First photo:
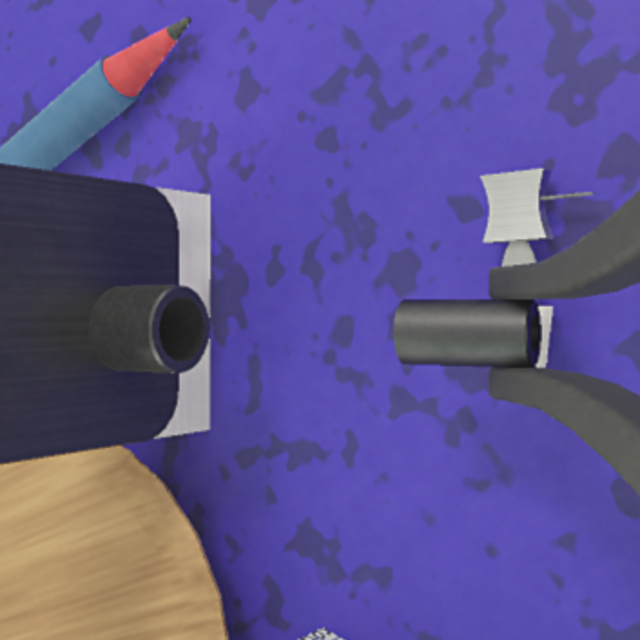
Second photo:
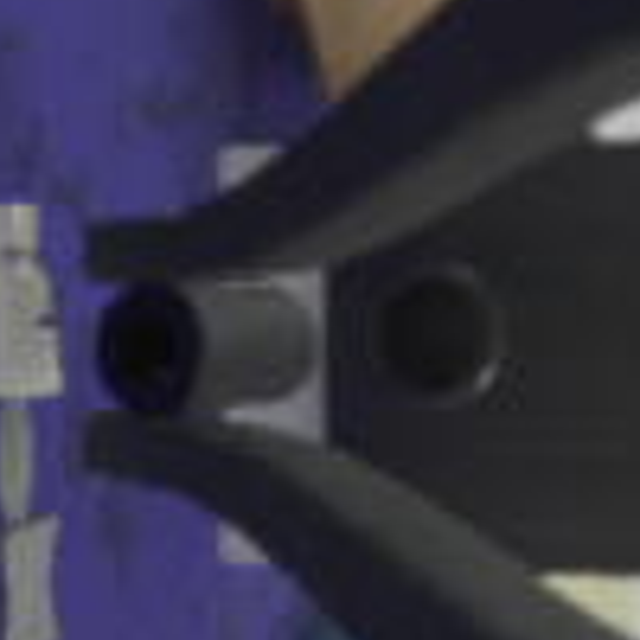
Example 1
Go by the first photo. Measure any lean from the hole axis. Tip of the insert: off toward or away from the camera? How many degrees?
Toward, 10°
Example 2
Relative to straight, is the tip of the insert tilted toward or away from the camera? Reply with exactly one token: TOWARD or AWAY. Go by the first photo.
TOWARD
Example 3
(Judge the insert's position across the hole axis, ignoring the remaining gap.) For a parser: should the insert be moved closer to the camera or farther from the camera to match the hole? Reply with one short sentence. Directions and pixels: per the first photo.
It should be moved closer to the camera.
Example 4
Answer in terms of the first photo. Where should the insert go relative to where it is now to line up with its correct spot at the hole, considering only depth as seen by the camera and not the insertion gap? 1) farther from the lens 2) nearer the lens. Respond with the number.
2
